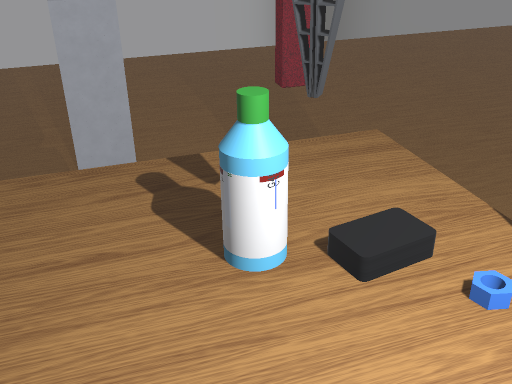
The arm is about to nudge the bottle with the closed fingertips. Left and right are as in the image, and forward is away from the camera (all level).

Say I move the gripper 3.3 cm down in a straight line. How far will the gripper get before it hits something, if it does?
All the way
